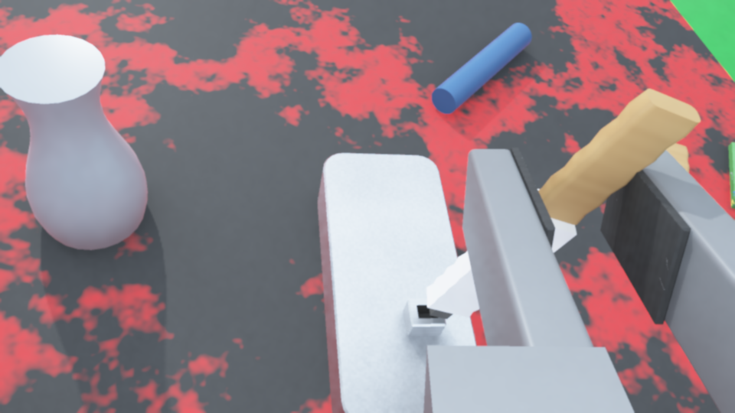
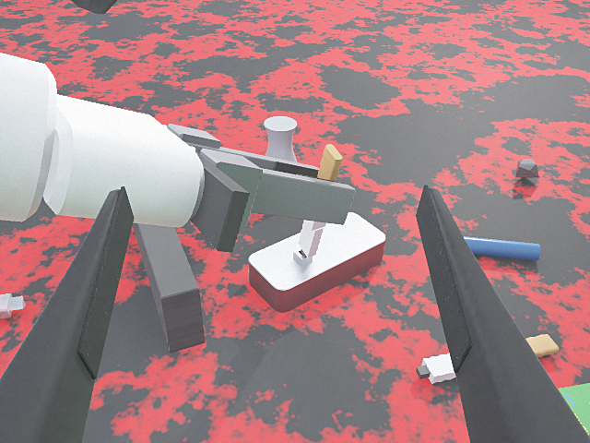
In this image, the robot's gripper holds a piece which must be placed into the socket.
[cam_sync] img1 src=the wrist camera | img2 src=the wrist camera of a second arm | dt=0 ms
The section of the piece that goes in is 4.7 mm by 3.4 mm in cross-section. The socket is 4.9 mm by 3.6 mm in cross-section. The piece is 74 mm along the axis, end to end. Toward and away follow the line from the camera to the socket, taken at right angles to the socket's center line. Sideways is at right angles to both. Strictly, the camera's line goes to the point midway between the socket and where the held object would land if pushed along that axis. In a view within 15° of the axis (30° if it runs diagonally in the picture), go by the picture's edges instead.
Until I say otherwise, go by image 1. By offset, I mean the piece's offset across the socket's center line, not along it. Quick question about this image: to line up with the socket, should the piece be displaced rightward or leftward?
It should be displaced leftward.

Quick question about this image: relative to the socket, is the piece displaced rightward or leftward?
It's displaced rightward.

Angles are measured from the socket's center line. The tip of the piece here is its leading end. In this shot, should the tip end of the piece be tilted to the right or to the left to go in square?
It should be tilted to the right.

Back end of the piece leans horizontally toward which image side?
Right

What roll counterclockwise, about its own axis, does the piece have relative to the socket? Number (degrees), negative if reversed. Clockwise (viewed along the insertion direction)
-8

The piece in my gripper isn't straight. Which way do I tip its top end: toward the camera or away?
Toward the camera.

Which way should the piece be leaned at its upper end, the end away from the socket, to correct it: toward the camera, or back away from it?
Toward the camera
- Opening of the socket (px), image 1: [427, 311]
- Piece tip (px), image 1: [437, 311]
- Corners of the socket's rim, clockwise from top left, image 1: [416, 304], [435, 304], [438, 318], [418, 318]
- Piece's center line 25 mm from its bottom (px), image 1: [495, 261]
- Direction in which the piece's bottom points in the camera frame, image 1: [-0.40, 0.55, 0.74]
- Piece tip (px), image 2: [305, 254]
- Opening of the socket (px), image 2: [303, 252]
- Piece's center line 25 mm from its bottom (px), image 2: [313, 224]
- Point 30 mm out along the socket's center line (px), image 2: [305, 207]
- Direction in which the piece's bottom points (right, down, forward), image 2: [-0.15, 0.65, 0.74]
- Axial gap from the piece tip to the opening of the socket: 1 mm
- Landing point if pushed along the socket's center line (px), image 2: [305, 255]
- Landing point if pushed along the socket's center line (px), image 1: [437, 312]
